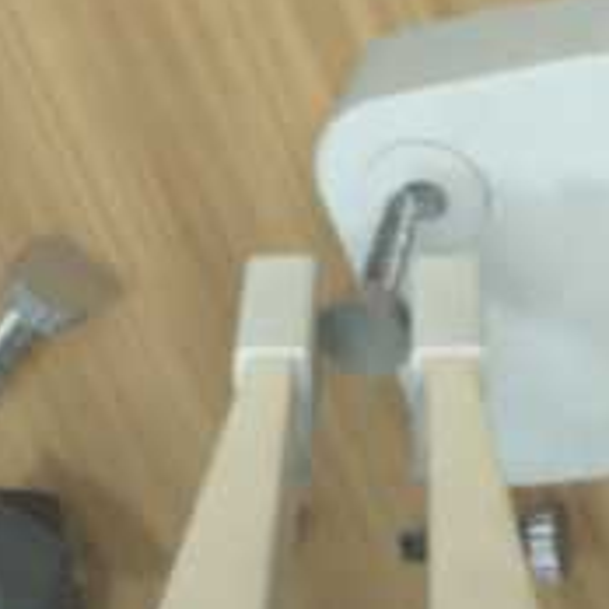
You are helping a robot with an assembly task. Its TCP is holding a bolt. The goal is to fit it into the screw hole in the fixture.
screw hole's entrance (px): (423, 202)
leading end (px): (403, 205)
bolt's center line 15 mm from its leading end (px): (376, 294)
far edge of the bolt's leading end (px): (398, 219)
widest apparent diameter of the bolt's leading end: 37 px
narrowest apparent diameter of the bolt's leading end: 30 px
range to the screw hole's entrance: 19.2 cm
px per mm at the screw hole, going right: 9.1
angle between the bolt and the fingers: 10°
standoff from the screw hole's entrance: 2.5 mm
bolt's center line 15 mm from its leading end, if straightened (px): (370, 292)
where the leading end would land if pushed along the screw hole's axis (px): (408, 192)

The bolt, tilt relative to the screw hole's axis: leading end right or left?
left

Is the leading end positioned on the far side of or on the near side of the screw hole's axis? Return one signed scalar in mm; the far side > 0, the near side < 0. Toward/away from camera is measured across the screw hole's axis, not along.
-0.6
